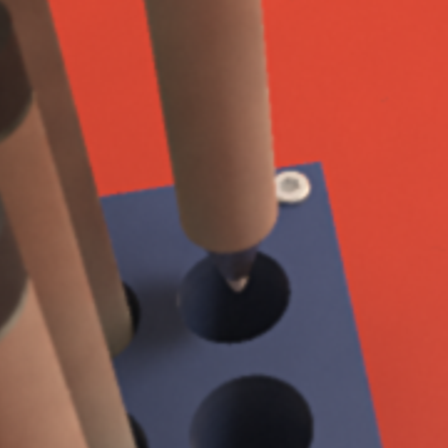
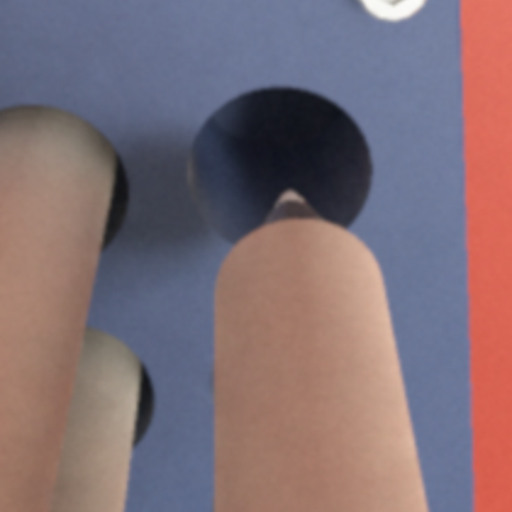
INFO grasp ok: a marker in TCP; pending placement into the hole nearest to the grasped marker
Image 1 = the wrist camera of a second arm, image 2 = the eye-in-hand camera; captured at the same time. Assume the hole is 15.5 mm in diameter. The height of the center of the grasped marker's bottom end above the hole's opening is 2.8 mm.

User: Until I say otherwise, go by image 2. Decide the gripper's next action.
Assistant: It's lined up and straight, so slide it straight in.
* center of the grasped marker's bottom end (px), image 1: x=237, y=287
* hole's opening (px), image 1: x=233, y=294
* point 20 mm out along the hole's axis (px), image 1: x=219, y=200
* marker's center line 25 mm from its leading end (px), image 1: x=223, y=166
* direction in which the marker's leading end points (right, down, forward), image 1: [0.00, 0.74, 0.67]
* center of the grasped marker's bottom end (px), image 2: x=289, y=198
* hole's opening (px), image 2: x=280, y=173
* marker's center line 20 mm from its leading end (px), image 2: x=301, y=320
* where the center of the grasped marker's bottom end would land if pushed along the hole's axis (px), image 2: x=289, y=184
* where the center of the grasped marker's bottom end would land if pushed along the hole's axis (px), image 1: x=239, y=300
